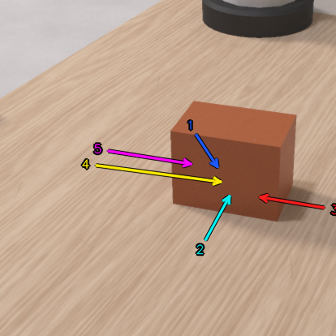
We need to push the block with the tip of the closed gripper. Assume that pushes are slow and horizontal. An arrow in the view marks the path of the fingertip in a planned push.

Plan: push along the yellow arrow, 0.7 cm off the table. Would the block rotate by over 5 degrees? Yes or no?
No
